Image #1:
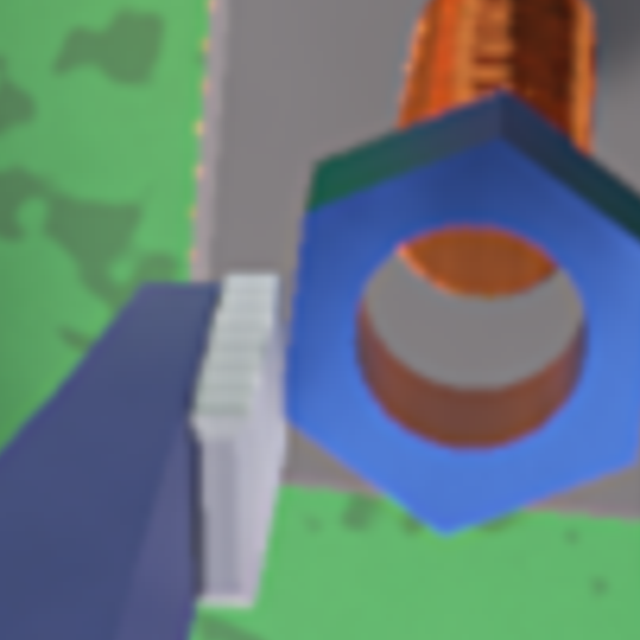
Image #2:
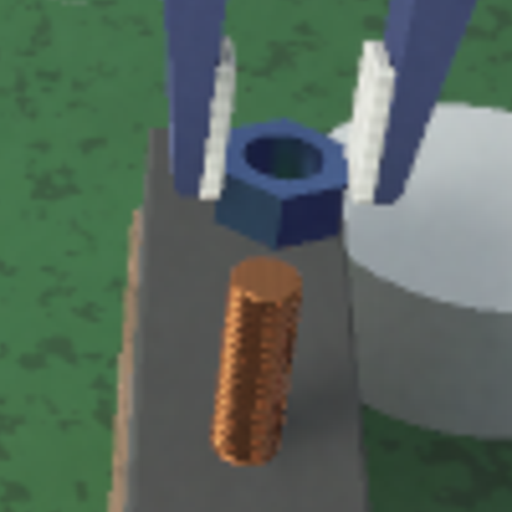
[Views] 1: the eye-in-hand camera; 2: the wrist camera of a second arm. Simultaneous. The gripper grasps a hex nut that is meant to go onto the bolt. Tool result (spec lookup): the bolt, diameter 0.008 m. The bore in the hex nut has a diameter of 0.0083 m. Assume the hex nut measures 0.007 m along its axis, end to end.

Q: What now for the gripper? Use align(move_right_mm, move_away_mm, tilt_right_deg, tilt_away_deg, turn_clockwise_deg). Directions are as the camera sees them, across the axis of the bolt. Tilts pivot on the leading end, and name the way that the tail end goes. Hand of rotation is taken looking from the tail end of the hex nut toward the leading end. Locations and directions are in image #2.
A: align(0.0, 0.1, -1, 0, 0)
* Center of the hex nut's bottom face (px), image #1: (475, 280)
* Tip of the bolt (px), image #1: (485, 205)
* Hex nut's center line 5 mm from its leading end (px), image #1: (472, 323)
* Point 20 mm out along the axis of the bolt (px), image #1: (464, 376)
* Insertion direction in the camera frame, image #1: [0.01, -0.31, 0.95]
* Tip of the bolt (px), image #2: (267, 277)
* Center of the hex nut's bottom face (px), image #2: (276, 210)
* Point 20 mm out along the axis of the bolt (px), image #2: (287, 123)
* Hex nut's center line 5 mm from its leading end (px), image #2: (281, 171)
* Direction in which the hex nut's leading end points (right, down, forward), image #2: [-0.03, 0.84, 0.54]
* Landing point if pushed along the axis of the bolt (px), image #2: (266, 278)
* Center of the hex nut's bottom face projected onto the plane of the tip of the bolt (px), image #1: (485, 207)
